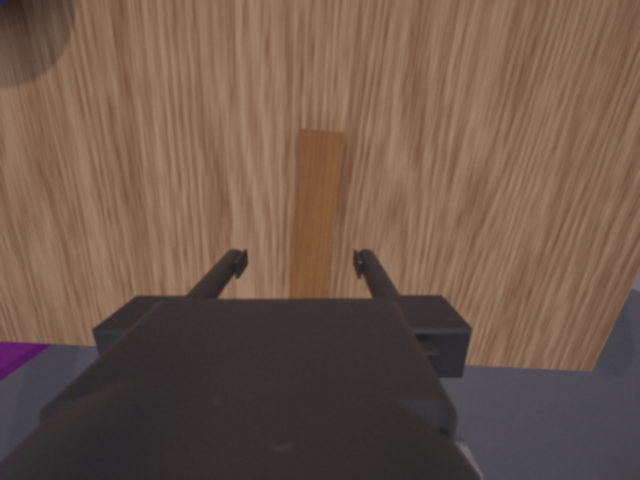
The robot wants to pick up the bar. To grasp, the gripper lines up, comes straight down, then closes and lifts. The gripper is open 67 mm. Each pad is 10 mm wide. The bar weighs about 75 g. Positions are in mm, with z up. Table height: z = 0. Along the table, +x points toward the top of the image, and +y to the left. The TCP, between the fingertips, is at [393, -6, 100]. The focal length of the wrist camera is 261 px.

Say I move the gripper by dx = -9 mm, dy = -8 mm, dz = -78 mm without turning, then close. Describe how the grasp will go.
The fingers miss it, and close on air.

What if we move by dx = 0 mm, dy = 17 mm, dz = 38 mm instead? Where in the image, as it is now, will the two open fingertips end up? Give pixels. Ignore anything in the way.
[195, 284] and [330, 284]

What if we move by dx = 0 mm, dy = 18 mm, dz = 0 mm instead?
[220, 257] and [325, 257]

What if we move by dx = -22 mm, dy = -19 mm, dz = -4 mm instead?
[280, 284] and [378, 284]

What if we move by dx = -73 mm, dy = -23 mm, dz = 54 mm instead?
[278, 424] and [405, 423]

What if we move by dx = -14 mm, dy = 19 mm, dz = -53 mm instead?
[242, 249] and [322, 249]

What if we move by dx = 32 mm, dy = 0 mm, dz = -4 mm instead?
[245, 206] and [354, 206]

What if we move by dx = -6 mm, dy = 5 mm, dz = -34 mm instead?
[253, 248] and [340, 248]

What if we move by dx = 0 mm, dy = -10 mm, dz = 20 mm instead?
[256, 269] and [374, 269]
